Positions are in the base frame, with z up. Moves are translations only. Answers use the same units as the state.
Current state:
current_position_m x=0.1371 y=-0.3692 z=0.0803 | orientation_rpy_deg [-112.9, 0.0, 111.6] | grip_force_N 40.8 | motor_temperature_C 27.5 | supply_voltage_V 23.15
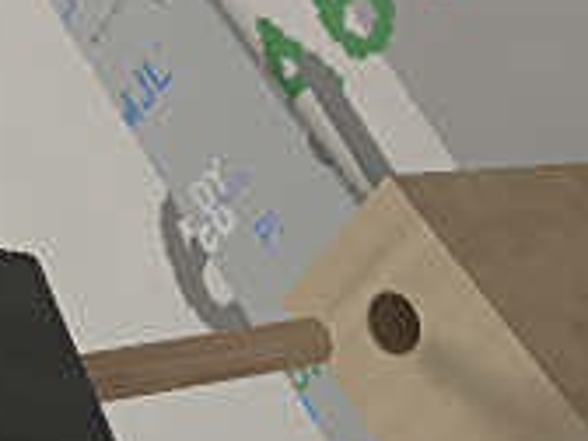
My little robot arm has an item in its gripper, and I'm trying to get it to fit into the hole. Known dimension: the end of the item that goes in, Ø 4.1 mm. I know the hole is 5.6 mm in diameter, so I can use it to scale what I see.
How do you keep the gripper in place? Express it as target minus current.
x=0.0000 y=0.0000 z=0.0000
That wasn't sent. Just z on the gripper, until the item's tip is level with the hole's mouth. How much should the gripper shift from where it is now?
x=0.0000 y=0.0000 z=-0.0096
